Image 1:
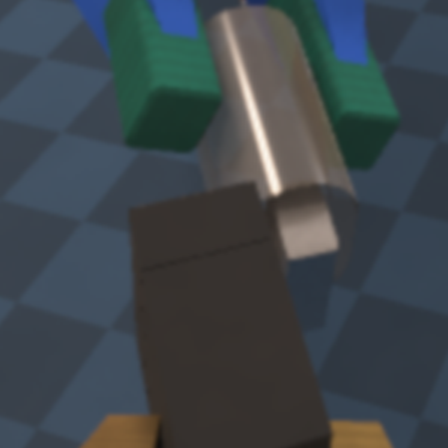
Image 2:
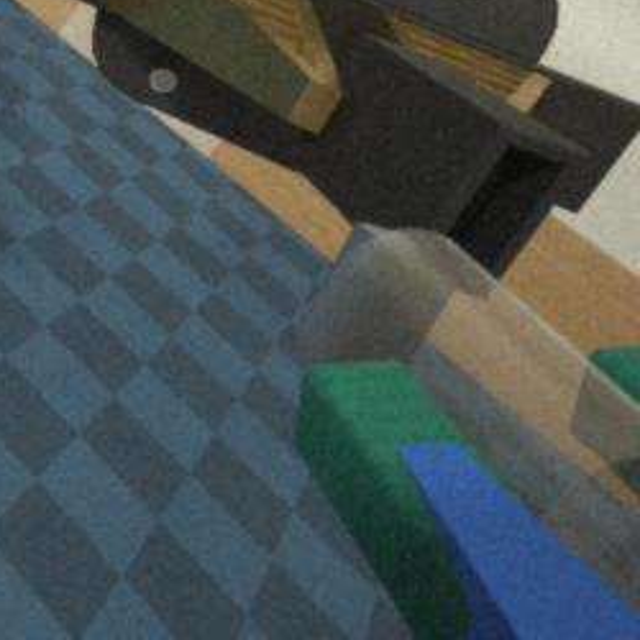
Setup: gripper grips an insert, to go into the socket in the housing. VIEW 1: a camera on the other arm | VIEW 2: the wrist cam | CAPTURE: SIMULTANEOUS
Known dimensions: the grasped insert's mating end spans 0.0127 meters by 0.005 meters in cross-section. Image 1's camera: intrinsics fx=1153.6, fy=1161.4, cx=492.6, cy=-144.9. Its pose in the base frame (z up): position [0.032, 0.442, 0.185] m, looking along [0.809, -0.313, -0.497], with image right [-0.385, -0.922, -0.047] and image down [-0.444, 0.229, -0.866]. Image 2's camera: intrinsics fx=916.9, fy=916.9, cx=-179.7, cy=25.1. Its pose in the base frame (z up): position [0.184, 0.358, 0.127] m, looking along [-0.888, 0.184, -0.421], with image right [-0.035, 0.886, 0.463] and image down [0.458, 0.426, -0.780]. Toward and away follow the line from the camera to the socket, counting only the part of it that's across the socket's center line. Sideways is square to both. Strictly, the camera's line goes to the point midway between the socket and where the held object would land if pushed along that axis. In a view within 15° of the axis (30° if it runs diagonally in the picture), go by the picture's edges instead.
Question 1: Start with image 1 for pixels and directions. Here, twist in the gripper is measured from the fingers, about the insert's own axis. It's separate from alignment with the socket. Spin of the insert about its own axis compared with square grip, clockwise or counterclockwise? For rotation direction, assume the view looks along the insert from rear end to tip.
clockwise
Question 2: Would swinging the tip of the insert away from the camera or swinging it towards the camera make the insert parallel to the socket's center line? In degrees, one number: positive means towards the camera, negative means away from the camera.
0
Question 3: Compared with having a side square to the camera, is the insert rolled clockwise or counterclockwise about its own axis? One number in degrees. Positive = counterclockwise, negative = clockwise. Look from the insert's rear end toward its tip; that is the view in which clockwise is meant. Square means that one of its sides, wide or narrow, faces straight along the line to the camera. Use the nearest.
15
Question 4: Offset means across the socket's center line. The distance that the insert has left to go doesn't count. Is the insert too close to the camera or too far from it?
Too far
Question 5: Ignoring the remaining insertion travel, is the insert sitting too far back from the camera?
Yes.
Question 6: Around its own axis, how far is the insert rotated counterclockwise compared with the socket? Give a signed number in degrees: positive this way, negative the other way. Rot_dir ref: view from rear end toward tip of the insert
3
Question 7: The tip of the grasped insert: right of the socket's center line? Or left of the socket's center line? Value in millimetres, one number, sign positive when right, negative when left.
9
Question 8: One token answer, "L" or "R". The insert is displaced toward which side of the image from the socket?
R
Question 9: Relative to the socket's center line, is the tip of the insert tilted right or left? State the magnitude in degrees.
left, 1°
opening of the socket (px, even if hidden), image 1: (193, 260)
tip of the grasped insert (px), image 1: (307, 294)
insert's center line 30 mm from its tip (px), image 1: (244, 78)
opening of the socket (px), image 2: (495, 217)
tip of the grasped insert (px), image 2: (349, 277)
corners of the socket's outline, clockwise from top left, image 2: (509, 146), (568, 166), (482, 283), (426, 265)
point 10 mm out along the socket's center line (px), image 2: (574, 279)
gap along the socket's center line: 1 mm
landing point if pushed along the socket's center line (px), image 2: (344, 271)
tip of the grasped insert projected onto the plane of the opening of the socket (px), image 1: (310, 302)
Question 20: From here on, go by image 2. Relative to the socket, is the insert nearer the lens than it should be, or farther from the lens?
Nearer
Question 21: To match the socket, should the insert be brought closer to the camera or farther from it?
Farther
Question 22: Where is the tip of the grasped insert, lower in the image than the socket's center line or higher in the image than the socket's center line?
lower
